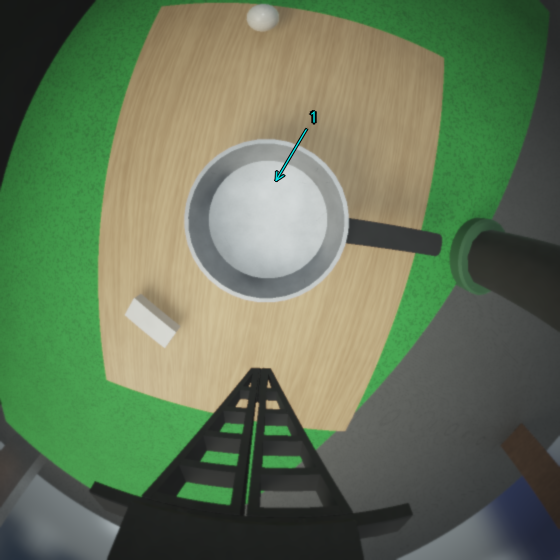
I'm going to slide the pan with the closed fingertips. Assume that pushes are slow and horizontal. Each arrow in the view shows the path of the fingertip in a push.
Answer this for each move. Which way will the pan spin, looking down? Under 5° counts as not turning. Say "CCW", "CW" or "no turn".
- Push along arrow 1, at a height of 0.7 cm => CCW
